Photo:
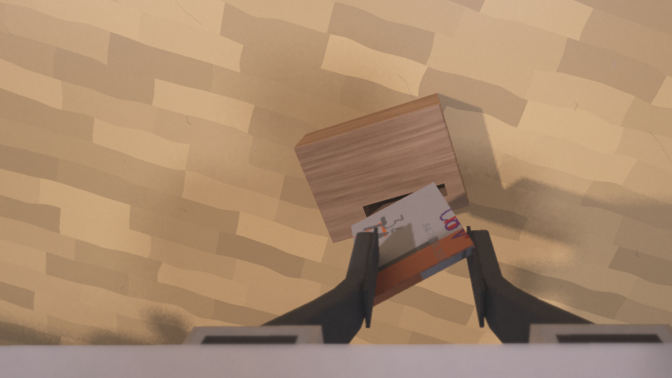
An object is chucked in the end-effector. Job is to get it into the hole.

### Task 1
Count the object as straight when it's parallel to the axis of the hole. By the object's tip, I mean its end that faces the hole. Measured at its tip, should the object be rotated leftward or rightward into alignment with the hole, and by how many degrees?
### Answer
Rightward, 12°
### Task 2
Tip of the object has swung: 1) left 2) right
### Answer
1
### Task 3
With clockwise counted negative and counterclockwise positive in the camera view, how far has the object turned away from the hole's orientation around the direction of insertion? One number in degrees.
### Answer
+9°
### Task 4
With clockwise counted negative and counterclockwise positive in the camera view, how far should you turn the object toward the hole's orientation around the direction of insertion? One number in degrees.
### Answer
-9°
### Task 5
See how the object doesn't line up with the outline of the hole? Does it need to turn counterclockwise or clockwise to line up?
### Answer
clockwise
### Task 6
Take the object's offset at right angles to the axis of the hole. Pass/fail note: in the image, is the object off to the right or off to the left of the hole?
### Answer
Off to the left
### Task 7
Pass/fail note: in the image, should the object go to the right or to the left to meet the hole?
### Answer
To the right
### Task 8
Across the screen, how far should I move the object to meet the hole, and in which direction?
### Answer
2.9 mm to the right
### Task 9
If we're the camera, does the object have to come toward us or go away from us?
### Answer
away from us
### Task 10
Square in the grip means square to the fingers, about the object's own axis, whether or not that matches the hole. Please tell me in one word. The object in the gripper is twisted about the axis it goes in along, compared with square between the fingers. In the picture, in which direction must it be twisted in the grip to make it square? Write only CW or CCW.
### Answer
CW
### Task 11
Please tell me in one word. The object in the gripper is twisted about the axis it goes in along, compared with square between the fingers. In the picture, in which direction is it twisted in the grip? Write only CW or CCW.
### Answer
CCW
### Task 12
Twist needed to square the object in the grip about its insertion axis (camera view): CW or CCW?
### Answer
CW
